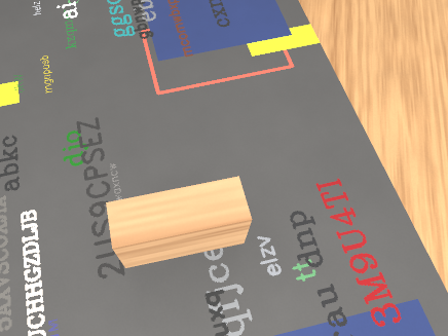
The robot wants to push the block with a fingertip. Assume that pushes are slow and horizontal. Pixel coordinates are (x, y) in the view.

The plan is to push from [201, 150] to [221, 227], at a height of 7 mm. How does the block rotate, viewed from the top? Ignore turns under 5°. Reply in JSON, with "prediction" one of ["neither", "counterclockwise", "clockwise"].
{"prediction": "clockwise"}
